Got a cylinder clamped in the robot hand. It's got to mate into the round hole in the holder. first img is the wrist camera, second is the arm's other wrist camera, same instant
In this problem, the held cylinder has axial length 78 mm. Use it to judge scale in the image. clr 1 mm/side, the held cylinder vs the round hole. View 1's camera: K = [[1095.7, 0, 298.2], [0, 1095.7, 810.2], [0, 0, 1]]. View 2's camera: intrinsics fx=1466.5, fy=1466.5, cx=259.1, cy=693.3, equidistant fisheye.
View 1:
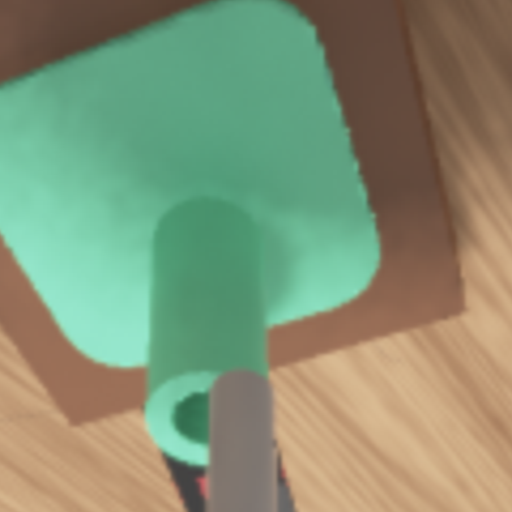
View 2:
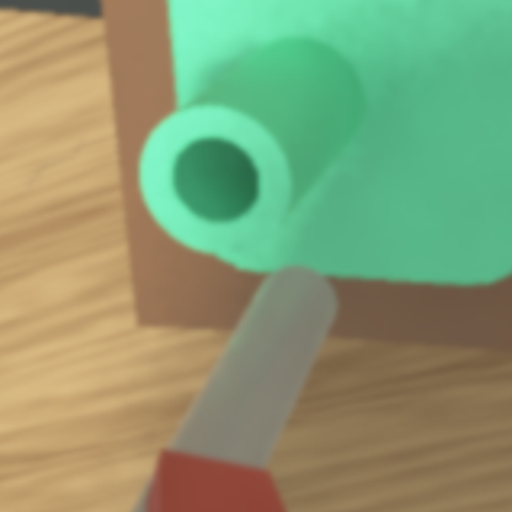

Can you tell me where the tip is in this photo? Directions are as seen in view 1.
(241, 396)
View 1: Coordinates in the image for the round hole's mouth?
(207, 420)
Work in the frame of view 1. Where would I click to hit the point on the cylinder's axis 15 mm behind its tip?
(242, 474)
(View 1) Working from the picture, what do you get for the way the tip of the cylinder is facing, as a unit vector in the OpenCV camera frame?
[-0.03, -0.87, 0.48]
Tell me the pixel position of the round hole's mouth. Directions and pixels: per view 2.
(214, 181)
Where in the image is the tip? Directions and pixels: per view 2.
(298, 301)
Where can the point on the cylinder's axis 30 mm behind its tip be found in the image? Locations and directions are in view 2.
(235, 421)
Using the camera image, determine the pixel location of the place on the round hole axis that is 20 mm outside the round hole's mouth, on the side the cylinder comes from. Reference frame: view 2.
(158, 236)
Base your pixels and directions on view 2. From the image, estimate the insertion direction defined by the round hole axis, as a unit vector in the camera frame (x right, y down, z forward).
[0.29, -0.60, 0.75]
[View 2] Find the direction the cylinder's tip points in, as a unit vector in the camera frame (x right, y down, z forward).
[0.23, -0.62, 0.75]
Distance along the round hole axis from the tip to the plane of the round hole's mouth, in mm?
11.7 mm
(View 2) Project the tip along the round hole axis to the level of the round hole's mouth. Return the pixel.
(323, 266)
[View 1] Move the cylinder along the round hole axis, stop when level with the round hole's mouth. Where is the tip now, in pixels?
(240, 336)
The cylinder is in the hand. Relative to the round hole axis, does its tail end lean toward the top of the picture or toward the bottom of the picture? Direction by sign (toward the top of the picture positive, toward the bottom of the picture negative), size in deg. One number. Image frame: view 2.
-1
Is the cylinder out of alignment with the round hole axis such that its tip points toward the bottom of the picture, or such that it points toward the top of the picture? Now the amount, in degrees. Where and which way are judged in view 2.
up, 1°
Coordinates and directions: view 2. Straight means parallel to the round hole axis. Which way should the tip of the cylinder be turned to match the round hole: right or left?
Right
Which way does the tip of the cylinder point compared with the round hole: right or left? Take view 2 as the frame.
Left
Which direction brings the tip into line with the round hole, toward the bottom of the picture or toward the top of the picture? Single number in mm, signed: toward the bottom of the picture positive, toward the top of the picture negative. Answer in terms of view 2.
-9.9
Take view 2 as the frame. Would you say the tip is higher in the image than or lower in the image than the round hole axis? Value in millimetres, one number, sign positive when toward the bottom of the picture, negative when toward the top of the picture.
9.9
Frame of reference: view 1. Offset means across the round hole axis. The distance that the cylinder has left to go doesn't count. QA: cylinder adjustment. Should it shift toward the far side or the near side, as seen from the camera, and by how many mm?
Far side, 16.3 mm
